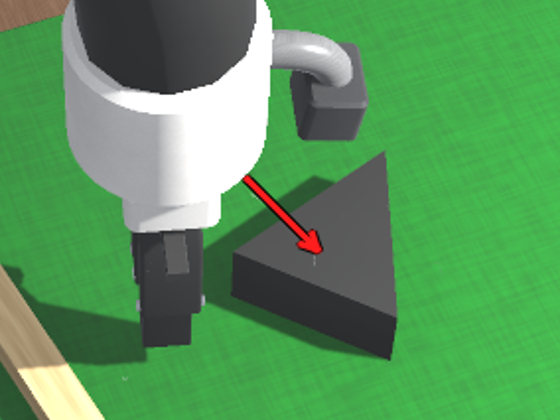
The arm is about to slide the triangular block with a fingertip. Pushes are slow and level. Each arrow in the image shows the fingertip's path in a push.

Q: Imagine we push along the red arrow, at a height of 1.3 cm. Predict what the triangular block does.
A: It slides along with almost no turn.
